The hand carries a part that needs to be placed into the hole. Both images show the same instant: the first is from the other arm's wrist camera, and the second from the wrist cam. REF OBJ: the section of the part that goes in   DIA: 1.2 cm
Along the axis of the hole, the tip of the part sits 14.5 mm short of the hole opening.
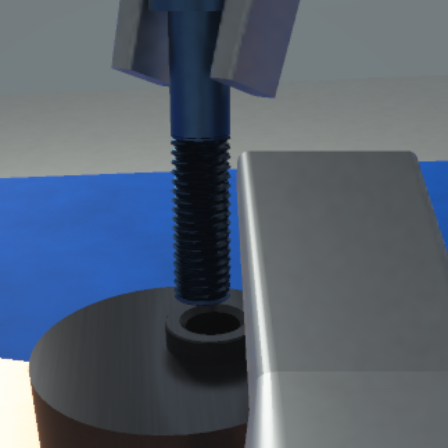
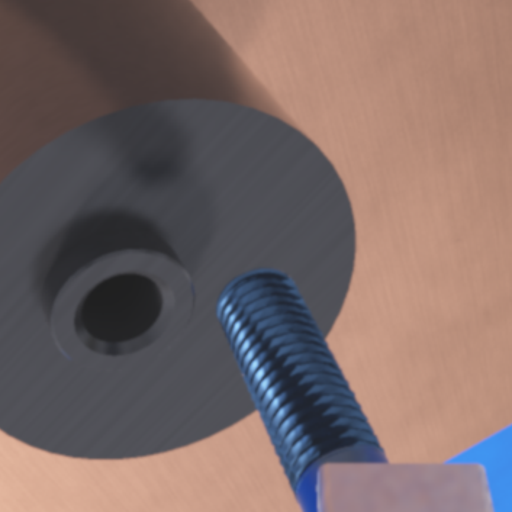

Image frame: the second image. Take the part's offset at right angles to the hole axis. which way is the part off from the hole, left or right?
right
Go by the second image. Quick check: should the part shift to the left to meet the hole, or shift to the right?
It should shift to the left.
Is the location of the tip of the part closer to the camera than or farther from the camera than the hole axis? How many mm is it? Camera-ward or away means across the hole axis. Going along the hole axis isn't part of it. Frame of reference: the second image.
closer, 3.2 mm
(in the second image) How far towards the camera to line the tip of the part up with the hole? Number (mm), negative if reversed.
-3.2
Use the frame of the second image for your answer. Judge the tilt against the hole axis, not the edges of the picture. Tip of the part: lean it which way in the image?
Left
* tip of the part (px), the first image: (202,296)
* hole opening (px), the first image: (212,318)
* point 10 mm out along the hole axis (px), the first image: (211,280)
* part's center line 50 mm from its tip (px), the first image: (199,46)
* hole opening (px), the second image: (125,314)
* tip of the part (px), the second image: (255,299)
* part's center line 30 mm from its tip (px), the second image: (331,458)
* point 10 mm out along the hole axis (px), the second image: (146,356)
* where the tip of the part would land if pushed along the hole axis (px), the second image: (218,242)
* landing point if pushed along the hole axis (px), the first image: (205,357)
